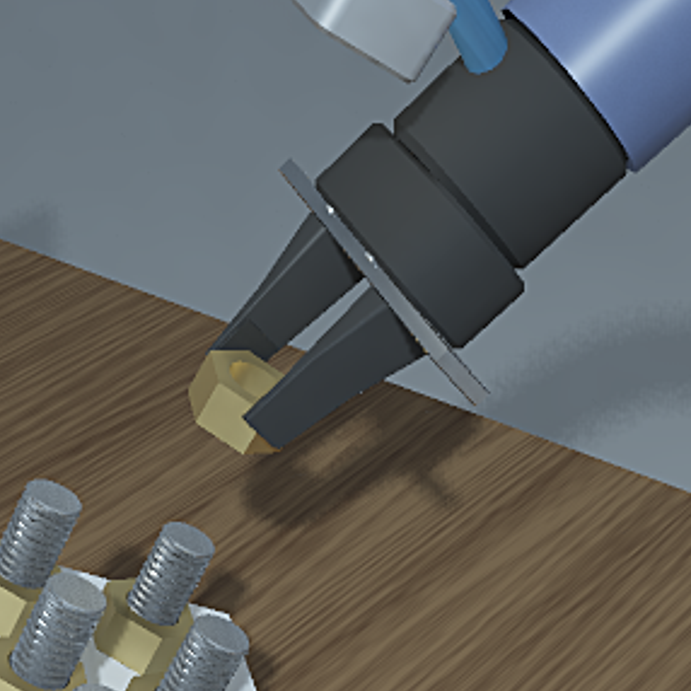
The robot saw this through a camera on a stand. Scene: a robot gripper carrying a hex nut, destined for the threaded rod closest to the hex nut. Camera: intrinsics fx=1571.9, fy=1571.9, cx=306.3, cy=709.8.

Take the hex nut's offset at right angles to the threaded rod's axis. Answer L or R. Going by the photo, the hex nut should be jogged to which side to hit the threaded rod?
R
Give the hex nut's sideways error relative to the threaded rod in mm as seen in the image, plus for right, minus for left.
-5 mm
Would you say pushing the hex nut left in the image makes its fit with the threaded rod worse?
Yes
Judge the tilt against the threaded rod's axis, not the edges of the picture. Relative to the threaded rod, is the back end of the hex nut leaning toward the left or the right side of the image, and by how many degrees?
Toward the right side, 2.6 degrees
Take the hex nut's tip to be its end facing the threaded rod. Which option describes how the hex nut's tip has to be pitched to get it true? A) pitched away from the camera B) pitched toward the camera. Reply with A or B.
B
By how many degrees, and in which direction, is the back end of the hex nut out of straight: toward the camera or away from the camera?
6.3°, toward the camera
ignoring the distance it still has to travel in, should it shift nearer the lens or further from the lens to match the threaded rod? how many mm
nearer the lens, 9 mm
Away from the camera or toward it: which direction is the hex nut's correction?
Toward the camera.
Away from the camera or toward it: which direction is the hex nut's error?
Away from the camera.
